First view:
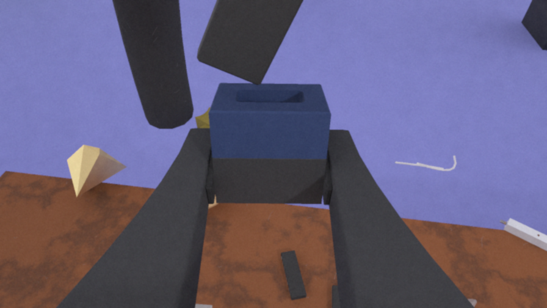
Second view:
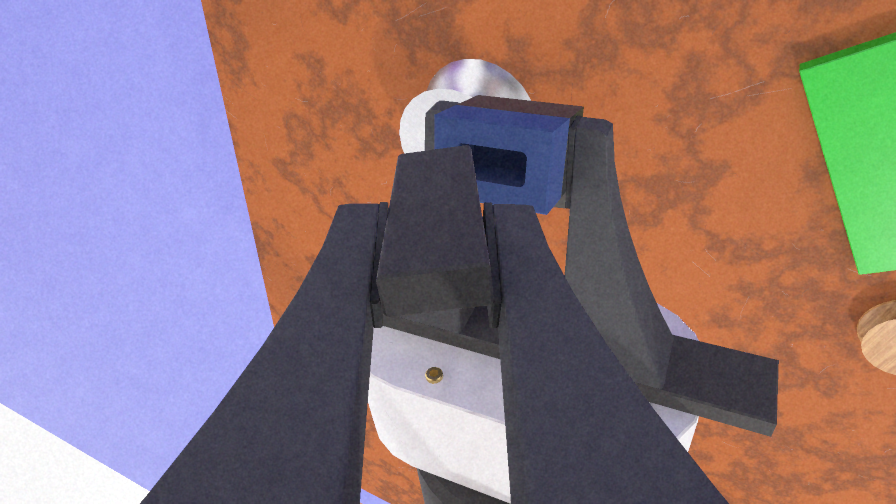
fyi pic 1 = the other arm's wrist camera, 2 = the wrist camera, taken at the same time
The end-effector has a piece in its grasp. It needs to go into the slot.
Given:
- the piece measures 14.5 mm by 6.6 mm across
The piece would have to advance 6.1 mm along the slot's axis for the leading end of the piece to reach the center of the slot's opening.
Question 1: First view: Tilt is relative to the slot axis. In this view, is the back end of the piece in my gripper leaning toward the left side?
No
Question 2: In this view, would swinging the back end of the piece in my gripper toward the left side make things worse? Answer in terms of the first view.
No
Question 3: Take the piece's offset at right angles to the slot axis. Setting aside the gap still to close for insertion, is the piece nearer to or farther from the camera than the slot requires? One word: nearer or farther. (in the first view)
farther
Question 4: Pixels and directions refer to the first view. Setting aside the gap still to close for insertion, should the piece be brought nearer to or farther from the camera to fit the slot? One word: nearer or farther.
nearer
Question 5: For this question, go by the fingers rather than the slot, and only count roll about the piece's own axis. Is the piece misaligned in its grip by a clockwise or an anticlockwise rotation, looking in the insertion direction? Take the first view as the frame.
Anticlockwise
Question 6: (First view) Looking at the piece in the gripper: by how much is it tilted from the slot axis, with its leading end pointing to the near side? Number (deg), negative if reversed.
-4
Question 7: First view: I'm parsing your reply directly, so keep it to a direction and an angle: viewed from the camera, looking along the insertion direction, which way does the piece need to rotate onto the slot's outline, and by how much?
clockwise 8°
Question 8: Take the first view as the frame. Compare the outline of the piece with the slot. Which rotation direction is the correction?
Clockwise
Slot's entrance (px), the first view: [270, 96]
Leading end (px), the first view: [228, 68]
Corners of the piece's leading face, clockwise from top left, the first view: [199, 50], [256, 74], [258, 85], [197, 61]
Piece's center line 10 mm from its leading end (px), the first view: [247, 25]
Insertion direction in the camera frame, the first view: [-0.01, 0.86, 0.51]
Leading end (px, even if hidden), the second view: [436, 164]
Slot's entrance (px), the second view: [489, 165]
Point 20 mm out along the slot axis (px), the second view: [447, 196]
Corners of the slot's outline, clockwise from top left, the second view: [455, 142], [527, 152], [524, 188], [454, 176]
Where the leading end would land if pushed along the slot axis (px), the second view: [449, 156]
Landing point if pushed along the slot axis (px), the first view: [230, 94]
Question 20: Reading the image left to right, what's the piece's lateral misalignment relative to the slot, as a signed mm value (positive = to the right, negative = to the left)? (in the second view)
-9 mm
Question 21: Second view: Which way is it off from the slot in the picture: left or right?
Left
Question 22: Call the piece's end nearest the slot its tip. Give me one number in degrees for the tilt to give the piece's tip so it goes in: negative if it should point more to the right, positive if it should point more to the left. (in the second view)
-26°
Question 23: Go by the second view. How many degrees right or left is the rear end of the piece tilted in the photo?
26° right.
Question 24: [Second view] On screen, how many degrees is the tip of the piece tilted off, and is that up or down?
3°, up
